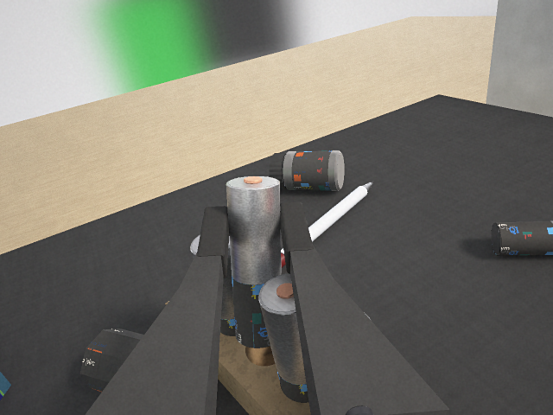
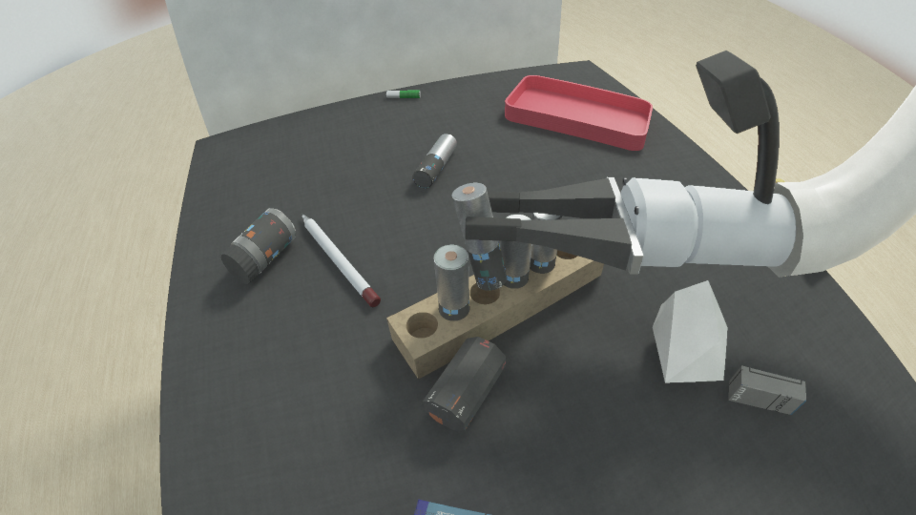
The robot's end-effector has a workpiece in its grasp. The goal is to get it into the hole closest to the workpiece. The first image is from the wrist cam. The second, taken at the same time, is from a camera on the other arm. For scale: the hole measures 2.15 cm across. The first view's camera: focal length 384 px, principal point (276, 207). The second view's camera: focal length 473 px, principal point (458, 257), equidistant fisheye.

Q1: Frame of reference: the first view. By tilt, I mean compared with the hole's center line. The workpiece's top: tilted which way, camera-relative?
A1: Away from the camera.

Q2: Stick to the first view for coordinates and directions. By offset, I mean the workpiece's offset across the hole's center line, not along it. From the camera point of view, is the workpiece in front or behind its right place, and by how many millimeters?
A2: In front, 4.3 mm

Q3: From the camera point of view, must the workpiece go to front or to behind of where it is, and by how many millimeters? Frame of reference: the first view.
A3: To behind, 4.3 mm

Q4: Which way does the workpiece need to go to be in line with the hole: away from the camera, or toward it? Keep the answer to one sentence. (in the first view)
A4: It needs to go away from the camera.

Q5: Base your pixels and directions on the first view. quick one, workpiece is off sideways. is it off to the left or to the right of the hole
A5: to the left

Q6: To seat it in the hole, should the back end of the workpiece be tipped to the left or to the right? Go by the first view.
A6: left

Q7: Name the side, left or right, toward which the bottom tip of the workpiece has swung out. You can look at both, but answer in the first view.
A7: left

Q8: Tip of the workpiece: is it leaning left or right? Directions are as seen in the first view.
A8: Left.
